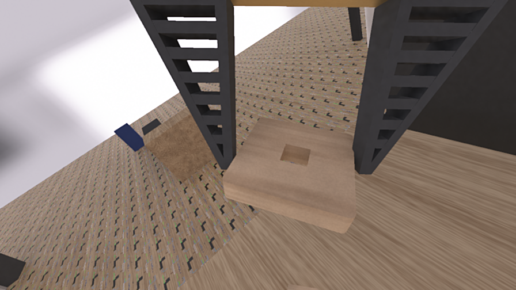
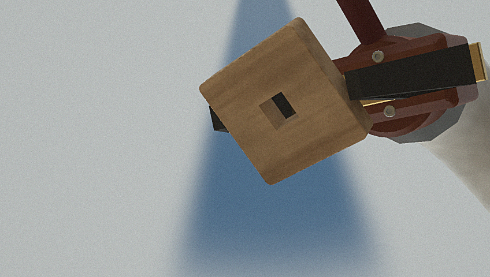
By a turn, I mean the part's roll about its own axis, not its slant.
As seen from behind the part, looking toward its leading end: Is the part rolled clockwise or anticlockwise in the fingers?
clockwise
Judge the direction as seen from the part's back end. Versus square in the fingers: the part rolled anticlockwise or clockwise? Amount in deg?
clockwise, 16°
